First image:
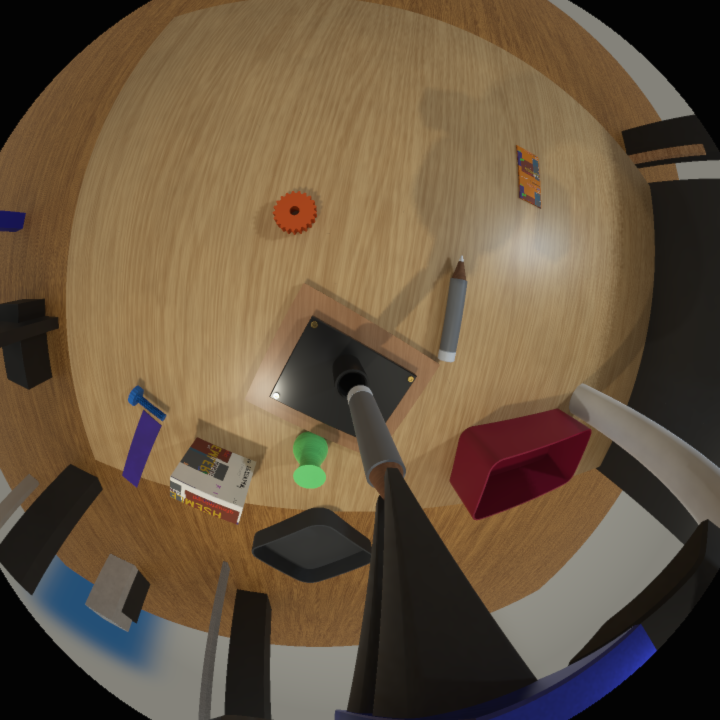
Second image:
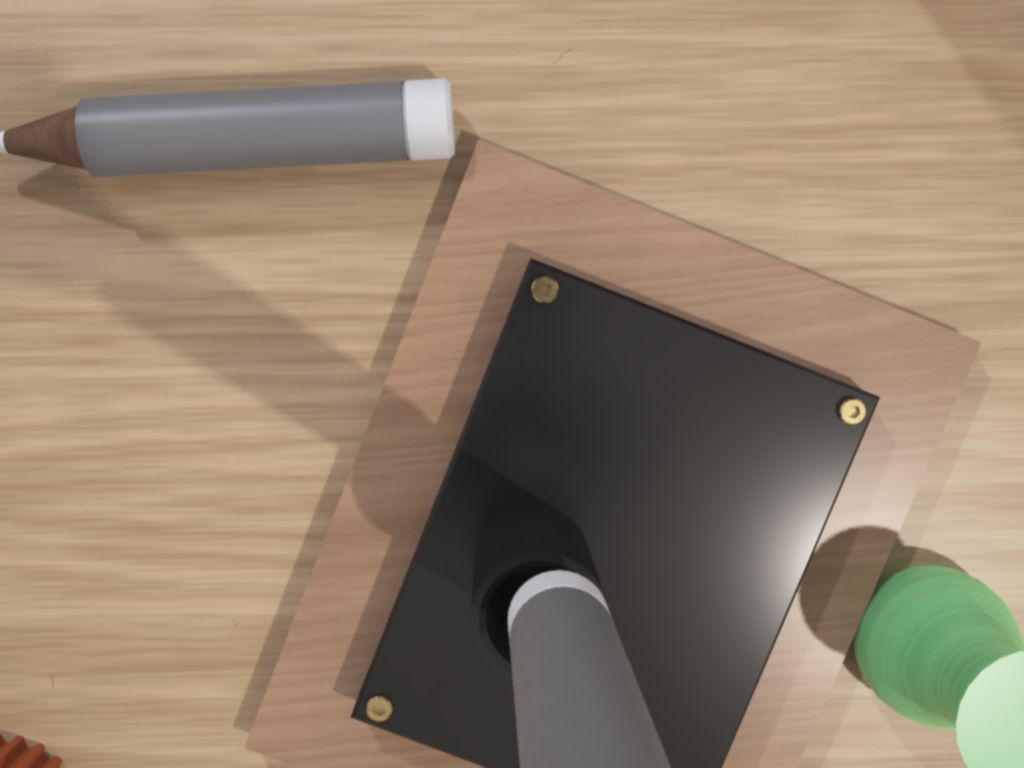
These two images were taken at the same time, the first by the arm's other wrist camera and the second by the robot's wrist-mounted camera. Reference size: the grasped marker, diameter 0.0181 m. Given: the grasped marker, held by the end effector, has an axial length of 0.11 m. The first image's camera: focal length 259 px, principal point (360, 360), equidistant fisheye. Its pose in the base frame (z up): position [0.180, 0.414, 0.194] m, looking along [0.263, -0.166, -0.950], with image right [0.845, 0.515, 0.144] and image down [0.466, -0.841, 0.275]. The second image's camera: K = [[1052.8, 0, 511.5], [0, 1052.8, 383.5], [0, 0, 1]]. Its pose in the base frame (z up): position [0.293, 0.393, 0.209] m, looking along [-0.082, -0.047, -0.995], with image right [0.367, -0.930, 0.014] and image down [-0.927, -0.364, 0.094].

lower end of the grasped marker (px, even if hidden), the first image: (359, 396)
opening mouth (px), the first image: (352, 385)
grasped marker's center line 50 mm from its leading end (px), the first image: (372, 434)
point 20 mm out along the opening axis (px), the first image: (355, 396)
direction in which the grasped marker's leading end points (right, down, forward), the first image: [-0.14, -0.29, 0.95]
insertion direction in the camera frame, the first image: [-0.14, -0.28, 0.95]
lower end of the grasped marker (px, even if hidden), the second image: (557, 618)
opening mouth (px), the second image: (539, 620)
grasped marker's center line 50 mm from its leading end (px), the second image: (585, 737)
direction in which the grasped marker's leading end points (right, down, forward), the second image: [-0.03, -0.10, 0.99]
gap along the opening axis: 12.0 mm
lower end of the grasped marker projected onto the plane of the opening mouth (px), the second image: (554, 598)
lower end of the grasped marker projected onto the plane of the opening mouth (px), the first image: (357, 389)
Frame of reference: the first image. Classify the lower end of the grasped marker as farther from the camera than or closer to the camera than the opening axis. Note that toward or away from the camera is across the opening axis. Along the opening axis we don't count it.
farther
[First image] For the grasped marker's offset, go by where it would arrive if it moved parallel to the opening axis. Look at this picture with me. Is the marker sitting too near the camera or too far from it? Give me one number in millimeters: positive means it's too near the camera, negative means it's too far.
-4.4 mm
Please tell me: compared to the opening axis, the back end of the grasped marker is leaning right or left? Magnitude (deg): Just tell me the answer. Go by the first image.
0°
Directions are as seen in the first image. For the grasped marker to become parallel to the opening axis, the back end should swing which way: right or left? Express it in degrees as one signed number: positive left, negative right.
0
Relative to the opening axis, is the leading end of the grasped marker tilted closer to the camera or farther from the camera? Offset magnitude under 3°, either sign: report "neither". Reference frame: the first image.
neither
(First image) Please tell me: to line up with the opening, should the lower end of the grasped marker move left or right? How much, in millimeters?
left, 2.7 mm
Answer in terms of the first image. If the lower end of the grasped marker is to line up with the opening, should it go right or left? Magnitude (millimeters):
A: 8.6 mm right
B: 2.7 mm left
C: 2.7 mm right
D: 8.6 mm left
B
